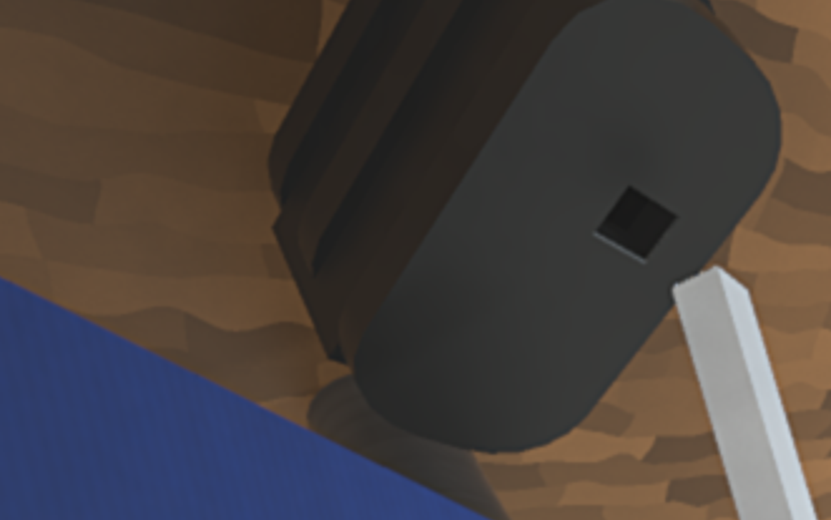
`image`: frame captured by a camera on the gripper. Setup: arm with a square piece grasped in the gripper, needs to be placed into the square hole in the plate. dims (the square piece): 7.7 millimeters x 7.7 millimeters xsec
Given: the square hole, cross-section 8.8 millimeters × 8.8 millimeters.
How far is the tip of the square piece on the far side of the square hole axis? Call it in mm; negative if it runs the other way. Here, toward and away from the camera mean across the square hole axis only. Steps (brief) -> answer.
Tip at [709, 286], square hole at [637, 225]
Gap along the axis ≈ 16.0 mm
Pushed straight in, it lands at [666, 217]
Its miss has a component of 6.7 px away from the camera
Scale that way ≈ 6.2 px/mm
Offset = 6.7 / 6.2 = 1.1 mm
So: 1.1
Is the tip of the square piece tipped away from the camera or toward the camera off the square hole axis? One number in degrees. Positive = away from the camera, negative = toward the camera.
-15
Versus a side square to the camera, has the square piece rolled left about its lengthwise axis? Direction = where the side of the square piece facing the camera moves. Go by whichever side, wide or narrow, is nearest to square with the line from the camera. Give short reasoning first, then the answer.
Across its tip, its midline runs from [689, 296] to [729, 276]
Square to the camera, that would run from [685, 290] to [733, 282]
So it's rolled about 25° left
So: Yes
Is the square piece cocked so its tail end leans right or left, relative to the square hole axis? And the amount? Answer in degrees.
Left, 15°
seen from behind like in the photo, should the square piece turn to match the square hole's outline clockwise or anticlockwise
anticlockwise
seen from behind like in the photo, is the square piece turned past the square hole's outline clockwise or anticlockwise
clockwise
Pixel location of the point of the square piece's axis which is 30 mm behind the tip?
[766, 476]
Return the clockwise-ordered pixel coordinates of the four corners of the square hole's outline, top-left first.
[629, 186], [678, 217], [644, 261], [595, 233]
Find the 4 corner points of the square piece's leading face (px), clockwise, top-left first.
[675, 285], [715, 266], [742, 287], [703, 306]
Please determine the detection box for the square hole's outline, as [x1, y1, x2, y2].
[595, 186, 678, 261]
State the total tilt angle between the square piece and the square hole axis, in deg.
21°
